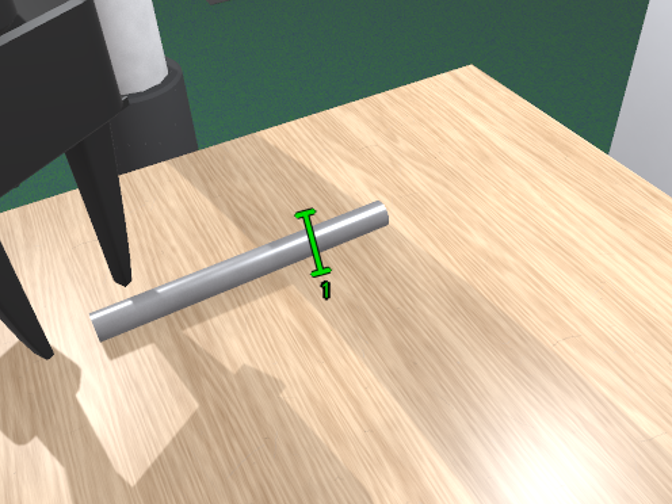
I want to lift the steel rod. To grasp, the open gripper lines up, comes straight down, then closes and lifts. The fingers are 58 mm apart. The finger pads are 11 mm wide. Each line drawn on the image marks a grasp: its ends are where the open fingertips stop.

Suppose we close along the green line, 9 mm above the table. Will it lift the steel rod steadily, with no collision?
No.
